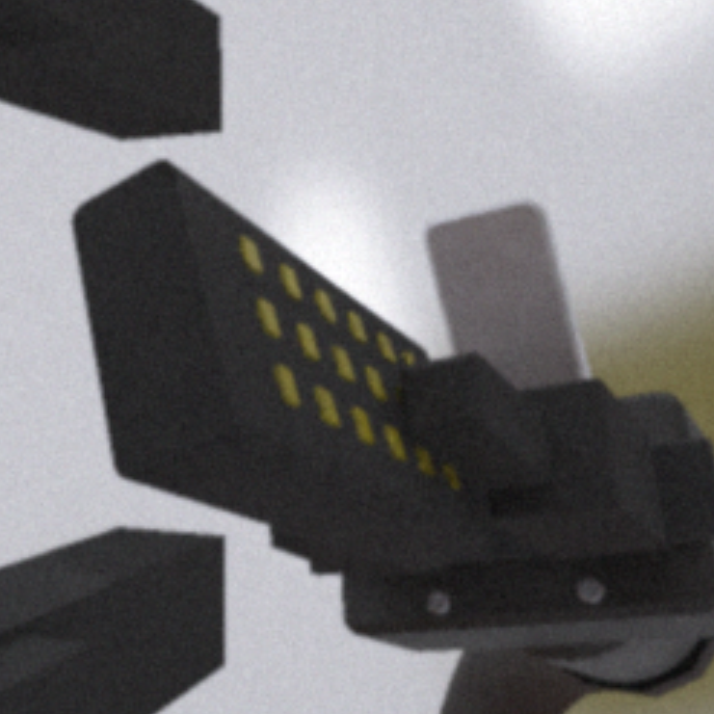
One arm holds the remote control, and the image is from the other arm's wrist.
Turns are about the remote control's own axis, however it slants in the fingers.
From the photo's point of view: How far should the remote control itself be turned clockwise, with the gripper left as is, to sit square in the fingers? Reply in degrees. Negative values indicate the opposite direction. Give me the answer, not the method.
13.5

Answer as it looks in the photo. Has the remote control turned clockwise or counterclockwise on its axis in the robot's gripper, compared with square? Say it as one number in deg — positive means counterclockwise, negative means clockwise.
13.5
